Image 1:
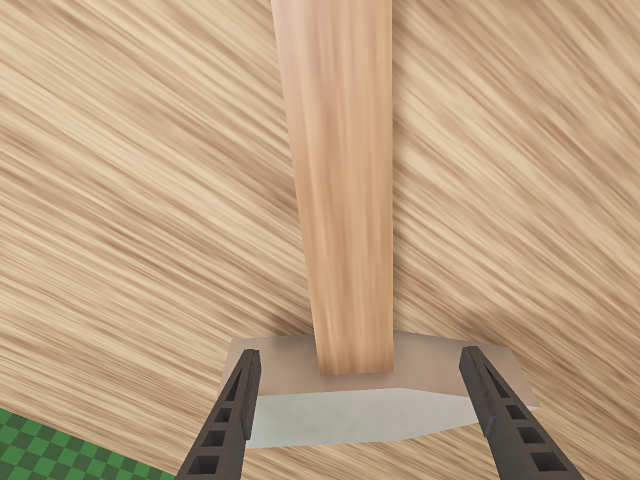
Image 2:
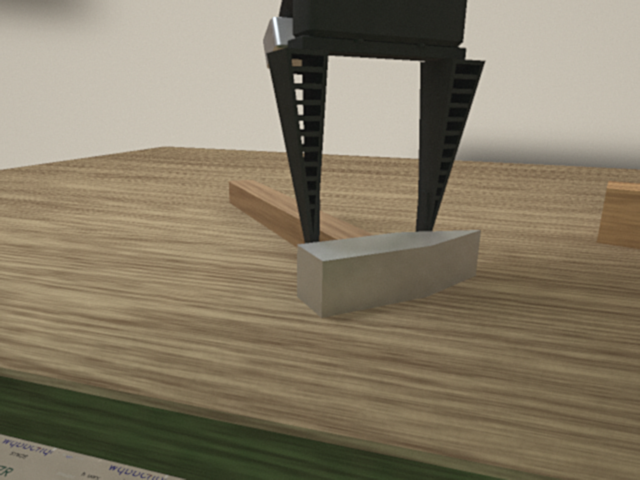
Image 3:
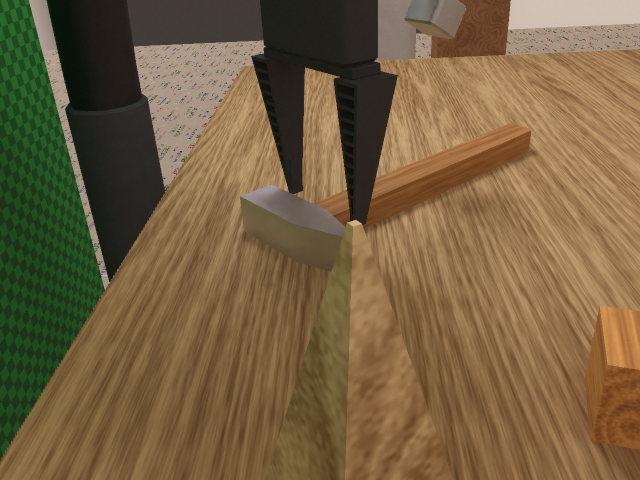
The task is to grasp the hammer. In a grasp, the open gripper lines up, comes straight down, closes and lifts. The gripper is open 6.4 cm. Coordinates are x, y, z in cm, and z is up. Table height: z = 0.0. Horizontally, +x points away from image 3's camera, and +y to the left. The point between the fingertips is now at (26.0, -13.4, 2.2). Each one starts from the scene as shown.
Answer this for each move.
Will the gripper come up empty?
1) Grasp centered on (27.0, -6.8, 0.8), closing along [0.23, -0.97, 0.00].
Yes.
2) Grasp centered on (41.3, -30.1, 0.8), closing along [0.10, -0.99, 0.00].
Yes.
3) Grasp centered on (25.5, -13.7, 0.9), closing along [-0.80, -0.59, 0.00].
No.
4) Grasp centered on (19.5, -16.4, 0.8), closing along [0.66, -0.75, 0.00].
Yes.
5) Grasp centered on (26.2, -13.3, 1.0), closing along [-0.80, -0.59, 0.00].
No.
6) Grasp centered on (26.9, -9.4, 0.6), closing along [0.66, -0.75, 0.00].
No.
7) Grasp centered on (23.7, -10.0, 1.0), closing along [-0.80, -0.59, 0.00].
Yes.
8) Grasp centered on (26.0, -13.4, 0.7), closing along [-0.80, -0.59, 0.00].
No.
